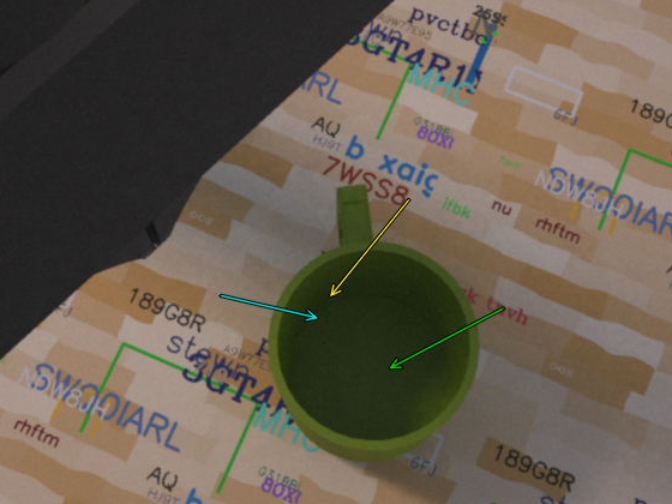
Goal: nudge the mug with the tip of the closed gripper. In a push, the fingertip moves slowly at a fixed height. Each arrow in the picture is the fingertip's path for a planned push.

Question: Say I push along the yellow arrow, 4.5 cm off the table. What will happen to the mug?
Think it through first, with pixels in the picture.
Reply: The push goes from [408, 199] to [331, 295].
In the picture, it goes mostly down.
The center of mass is at [367, 348].
The push's line passes left of the center of mass.
Pushing down, left of the center of mass, turns it counterclockwise.
Answer: It slides, and turns counterclockwise by about 35° (seen from above).
